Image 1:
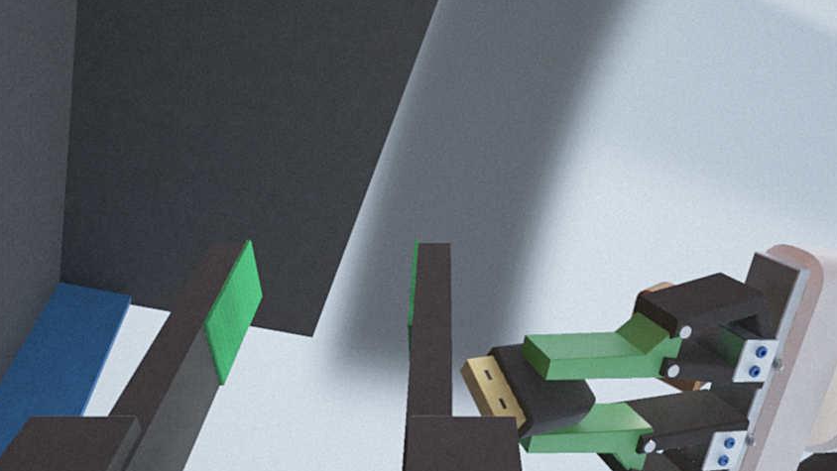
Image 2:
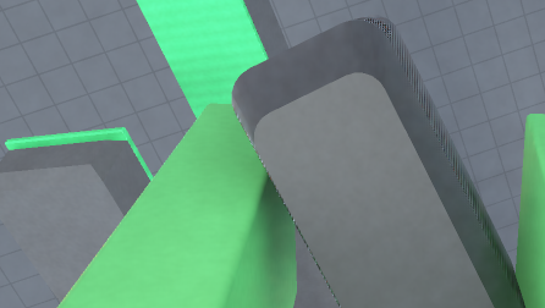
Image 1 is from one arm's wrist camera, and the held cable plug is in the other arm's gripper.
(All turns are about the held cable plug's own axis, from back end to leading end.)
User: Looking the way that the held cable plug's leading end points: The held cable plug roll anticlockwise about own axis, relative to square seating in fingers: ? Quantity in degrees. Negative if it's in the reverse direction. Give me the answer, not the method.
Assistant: 28
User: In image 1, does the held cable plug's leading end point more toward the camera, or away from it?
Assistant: Toward
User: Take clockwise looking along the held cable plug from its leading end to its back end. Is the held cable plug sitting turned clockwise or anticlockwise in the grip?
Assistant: Clockwise
